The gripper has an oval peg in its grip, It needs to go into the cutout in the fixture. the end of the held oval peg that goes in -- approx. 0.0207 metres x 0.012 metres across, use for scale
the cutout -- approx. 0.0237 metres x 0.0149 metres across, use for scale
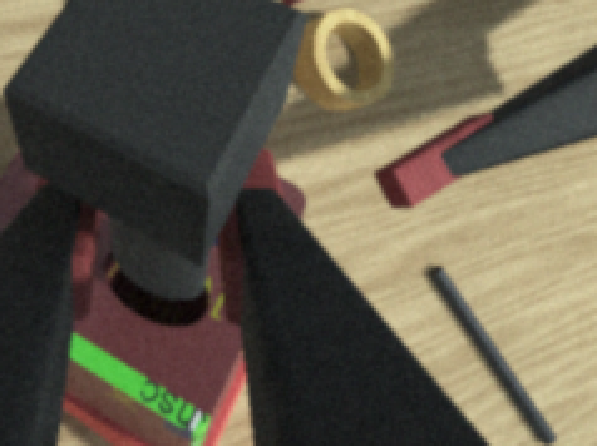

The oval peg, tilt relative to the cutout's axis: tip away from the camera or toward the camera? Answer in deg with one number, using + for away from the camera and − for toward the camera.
0
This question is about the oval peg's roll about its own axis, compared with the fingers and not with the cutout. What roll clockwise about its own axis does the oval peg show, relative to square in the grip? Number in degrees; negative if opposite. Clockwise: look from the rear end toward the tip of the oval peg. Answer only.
28
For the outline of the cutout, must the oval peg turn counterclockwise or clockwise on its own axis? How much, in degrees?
0°
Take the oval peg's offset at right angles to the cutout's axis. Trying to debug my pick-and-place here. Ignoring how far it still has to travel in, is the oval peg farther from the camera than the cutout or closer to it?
Farther
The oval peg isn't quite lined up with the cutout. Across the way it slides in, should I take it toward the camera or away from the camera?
toward
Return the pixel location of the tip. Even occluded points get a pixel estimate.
(158,262)
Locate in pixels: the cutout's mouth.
(156,282)
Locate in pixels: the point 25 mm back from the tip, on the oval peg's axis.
(158,217)
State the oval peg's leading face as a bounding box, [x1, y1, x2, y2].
[112, 227, 205, 299]
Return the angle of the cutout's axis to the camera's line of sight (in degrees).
17
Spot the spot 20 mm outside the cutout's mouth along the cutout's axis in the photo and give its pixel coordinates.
(156,250)
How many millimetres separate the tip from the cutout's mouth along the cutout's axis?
6 mm
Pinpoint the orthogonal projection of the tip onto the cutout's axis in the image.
(156,273)
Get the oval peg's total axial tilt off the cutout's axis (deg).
0
